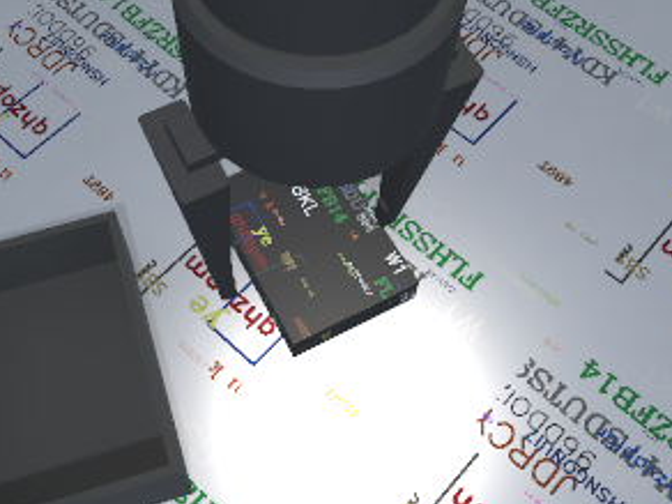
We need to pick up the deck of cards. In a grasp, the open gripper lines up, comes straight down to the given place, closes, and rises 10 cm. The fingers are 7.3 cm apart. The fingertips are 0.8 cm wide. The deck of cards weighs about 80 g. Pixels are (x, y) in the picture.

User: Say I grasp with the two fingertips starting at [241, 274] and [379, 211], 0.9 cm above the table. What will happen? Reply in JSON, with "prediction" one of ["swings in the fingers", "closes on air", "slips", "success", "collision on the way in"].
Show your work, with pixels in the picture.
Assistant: Way in: clear.
The fingers overlap it by 0.9 cm from their tips.
Width at the pads: 6.2 cm
Once gripped, the pads press on it head-on.
Weight: about 80 g
Center of mass: [309, 241], 0.1 cm horizontally from the middle of where it's gripped
The pads can hold that.
Answer: {"prediction": "success"}
